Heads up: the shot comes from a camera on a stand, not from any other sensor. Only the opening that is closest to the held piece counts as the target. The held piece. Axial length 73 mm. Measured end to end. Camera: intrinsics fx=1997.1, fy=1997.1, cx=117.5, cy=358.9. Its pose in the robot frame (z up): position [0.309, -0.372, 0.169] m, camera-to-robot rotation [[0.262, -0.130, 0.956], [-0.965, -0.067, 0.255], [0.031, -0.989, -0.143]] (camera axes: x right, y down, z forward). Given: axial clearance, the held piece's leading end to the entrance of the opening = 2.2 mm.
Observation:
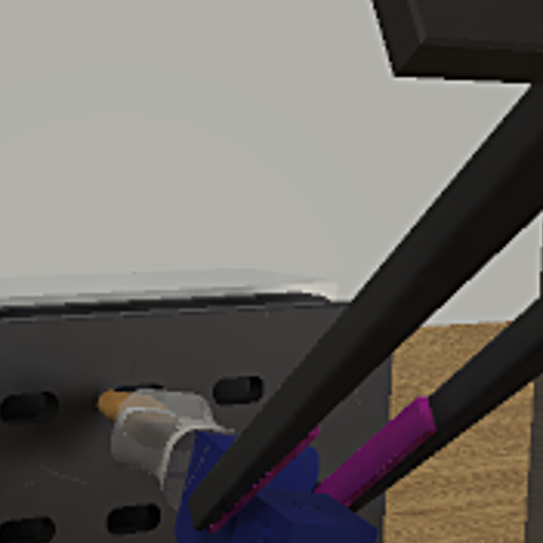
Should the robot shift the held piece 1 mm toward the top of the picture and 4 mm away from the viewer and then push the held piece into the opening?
No. Swing the held piece's rear end 10.6° toward the top of the picture and 9.0° away from the viewer, pivoting on its leading end. Roll it 7.3° anticlockwise, as seen from its rear end. Then make that move, and guide it straight in.

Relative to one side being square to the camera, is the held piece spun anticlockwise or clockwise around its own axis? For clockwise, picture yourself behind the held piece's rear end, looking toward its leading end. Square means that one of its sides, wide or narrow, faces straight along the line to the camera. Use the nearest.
anticlockwise

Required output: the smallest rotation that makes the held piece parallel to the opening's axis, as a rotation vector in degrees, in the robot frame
[-6, 5, 11]

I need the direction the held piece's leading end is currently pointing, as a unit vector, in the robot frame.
[0.78, 0.62, 0.14]

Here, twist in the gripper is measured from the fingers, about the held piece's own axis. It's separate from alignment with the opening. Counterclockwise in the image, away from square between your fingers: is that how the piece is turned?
No

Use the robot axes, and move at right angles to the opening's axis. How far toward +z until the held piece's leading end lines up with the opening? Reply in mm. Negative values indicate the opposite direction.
0

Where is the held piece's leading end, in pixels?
(126, 404)

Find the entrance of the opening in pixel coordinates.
(137, 399)

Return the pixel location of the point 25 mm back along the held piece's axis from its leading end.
(186, 449)

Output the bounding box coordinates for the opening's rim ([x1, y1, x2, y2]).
[110, 383, 164, 414]

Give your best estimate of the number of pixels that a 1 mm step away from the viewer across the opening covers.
4.6

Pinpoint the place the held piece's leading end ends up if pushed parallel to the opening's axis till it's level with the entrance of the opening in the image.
(118, 402)

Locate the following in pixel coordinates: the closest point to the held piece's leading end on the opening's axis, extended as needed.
(145, 401)

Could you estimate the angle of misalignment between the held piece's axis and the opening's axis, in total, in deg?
13.9
